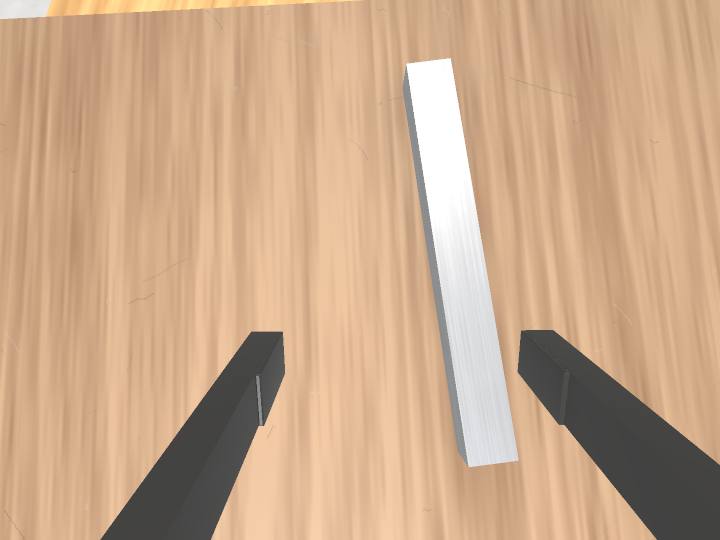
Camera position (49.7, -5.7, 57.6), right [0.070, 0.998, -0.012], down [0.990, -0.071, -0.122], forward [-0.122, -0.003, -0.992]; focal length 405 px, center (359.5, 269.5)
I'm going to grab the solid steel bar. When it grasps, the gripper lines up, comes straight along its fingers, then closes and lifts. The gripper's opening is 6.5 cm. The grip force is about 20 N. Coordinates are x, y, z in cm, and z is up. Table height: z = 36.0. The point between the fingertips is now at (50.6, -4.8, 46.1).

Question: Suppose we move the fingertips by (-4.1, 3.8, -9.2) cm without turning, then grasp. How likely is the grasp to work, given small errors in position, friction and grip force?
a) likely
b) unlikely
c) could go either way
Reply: a
